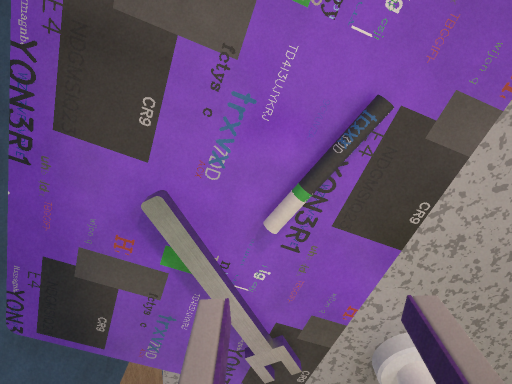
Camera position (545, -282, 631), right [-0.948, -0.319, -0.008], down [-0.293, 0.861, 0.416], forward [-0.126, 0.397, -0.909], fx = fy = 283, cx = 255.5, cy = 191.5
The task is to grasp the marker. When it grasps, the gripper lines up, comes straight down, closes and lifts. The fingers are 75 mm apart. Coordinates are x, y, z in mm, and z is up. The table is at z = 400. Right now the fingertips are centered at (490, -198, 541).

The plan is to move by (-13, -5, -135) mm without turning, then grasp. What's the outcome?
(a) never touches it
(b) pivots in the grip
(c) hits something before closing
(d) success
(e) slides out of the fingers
d

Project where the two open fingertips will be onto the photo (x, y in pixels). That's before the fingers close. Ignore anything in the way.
(260, 186) and (346, 184)
